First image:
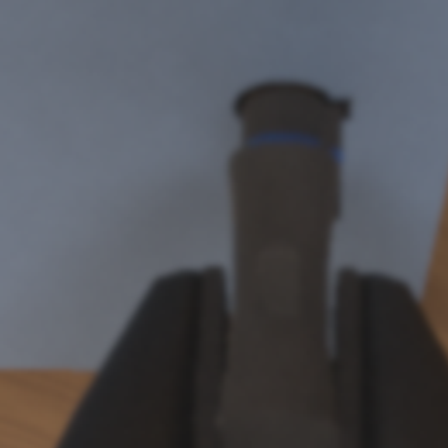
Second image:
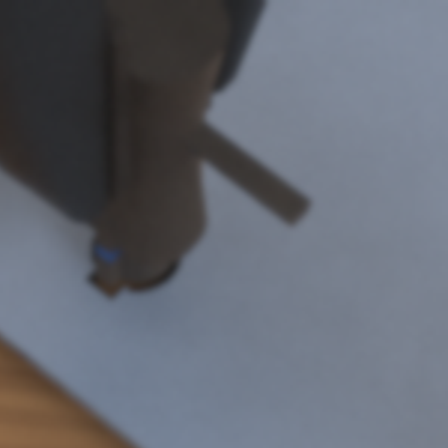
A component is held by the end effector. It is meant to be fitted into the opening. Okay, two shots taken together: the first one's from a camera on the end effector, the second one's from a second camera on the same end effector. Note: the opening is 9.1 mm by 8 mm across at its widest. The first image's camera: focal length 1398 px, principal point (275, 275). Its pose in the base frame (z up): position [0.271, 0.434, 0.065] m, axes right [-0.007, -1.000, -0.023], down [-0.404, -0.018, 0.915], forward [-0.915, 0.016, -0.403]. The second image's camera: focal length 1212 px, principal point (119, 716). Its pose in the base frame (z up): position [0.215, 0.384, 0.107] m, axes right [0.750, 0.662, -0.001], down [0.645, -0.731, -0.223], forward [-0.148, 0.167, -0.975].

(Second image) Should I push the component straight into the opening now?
Yes. It's lined up and straight, so push it straight in.
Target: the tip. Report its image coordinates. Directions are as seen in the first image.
(285, 110)
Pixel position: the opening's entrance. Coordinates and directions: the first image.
(285, 108)
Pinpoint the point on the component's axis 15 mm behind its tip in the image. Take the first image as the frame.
(281, 278)
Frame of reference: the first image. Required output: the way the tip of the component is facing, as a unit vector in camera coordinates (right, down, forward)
[0.02, -0.91, 0.40]
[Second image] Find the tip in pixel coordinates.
(136, 249)
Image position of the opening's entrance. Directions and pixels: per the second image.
(136, 250)
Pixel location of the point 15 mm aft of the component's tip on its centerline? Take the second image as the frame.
(139, 139)
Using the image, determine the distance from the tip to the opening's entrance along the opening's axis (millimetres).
0.2
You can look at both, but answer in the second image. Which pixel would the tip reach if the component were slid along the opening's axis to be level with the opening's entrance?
(136, 250)
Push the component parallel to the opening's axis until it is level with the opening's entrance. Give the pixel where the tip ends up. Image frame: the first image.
(285, 108)
